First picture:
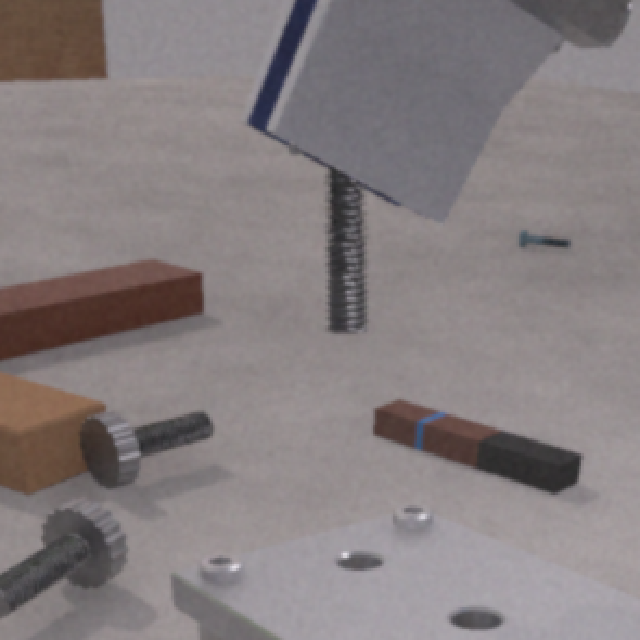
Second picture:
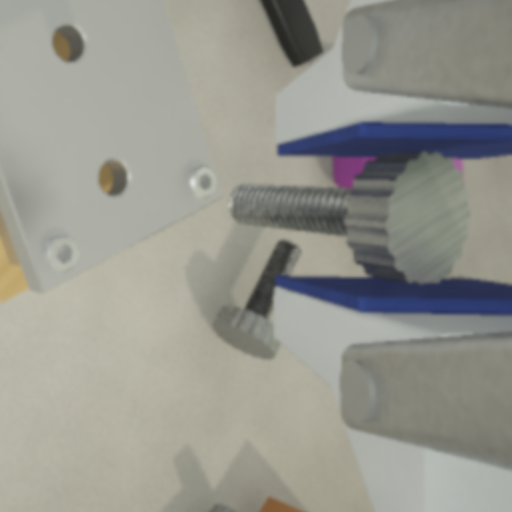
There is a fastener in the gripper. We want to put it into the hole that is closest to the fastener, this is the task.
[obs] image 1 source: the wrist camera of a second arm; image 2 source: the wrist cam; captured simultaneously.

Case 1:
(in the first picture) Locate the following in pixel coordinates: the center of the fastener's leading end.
(347, 331)
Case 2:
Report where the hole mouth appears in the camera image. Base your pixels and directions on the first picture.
(359, 560)
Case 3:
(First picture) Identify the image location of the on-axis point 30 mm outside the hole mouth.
(357, 349)
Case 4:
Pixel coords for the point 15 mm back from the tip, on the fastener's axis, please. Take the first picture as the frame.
(345, 210)
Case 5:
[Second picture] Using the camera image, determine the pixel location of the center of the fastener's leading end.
(243, 203)
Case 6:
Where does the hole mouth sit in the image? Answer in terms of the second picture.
(114, 177)
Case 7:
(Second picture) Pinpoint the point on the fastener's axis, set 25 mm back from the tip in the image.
(417, 218)
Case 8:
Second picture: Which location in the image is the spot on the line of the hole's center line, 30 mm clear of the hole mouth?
(234, 169)
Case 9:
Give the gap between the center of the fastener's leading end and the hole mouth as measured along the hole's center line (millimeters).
31 mm
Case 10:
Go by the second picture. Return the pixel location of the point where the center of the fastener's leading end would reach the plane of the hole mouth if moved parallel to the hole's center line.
(115, 204)
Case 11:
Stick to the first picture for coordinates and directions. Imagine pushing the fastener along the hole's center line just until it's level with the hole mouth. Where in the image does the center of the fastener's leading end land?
(350, 549)
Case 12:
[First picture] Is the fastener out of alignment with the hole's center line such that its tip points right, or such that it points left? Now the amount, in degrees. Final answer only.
0 deg
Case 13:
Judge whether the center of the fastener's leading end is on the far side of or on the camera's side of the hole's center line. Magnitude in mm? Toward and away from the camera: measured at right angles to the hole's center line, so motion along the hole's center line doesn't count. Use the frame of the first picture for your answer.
far side, 5 mm
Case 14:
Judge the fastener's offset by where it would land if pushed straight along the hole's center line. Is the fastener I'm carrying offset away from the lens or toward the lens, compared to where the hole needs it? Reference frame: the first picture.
It's offset away from the lens.
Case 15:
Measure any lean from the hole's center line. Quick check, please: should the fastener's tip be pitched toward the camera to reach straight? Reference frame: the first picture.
No
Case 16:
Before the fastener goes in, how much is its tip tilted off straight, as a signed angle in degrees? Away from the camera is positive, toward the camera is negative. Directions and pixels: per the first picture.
-4°
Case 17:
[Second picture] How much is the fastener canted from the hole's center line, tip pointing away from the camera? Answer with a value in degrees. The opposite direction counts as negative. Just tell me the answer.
+1
